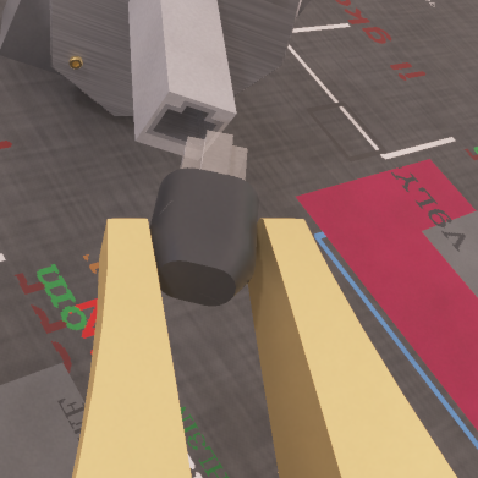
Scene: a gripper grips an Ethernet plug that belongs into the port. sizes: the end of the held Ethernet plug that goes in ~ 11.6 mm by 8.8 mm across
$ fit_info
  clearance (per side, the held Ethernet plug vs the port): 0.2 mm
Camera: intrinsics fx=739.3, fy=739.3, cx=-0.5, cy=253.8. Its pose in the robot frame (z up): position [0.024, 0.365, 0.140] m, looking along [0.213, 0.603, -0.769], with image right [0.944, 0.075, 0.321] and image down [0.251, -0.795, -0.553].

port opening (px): [184, 127]
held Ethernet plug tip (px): [213, 155]
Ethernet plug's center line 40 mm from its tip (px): [195, 282]
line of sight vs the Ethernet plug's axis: 30.4°
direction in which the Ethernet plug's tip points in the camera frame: [0.29, -0.61, 0.74]
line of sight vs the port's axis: 43.5°
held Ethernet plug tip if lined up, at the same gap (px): [190, 183]
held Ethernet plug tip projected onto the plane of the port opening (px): [205, 99]
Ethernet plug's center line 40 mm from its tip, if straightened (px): [237, 326]
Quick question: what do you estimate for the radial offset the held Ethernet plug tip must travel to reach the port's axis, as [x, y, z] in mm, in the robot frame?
[0.0, 0.0, -8.8]
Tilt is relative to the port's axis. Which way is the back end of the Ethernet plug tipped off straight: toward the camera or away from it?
The back end is tipped toward the camera.
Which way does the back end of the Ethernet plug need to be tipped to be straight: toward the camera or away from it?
The back end needs to be tipped away from the camera.
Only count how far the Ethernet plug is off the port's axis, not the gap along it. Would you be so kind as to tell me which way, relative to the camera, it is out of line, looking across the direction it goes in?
Toward the camera
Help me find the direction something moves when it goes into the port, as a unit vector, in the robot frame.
[0.00, 1.00, 0.00]
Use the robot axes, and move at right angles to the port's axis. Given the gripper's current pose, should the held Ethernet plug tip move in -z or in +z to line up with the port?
-z
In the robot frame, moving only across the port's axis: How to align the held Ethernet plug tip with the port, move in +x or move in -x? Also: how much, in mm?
0.0 mm
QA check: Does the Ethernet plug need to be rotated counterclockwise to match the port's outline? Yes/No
No
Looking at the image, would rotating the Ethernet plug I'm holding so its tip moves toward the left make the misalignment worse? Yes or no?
No
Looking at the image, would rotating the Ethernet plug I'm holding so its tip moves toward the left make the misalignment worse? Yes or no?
No
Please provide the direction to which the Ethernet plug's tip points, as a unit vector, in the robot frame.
[0.28, 0.95, -0.14]
